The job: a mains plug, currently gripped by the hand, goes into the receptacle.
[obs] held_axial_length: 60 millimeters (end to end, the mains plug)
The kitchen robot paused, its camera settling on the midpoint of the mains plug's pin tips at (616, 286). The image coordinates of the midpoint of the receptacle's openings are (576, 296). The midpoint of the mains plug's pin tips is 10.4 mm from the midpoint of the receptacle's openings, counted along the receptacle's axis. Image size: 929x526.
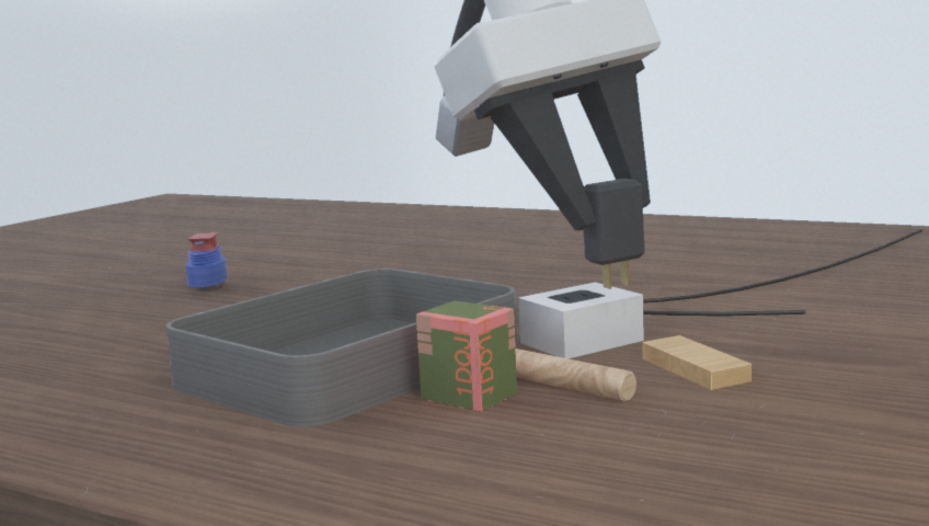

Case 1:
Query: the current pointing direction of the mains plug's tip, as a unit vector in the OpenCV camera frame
[0.08, 0.98, 0.19]

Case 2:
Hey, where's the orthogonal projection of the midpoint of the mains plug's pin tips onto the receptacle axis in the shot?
(575, 279)

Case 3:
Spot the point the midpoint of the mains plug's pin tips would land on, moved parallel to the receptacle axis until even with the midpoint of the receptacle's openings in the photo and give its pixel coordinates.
(616, 304)

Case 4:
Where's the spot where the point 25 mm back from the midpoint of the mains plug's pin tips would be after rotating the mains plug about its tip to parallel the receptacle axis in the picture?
(615, 243)

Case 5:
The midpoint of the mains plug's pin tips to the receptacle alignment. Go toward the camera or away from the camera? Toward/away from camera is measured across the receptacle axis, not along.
Away

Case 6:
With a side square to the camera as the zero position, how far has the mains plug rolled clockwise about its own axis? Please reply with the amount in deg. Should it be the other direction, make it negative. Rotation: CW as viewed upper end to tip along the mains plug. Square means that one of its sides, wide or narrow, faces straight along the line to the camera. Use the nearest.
-36

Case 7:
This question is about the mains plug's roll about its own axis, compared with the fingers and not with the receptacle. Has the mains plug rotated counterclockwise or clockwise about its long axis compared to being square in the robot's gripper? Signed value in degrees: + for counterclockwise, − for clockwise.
-5

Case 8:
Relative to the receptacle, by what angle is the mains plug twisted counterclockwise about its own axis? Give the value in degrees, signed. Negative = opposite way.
-3

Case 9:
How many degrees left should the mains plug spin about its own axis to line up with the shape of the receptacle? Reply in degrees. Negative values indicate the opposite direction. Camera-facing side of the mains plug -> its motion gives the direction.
-3

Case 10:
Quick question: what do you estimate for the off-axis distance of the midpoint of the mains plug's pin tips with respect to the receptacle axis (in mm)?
32
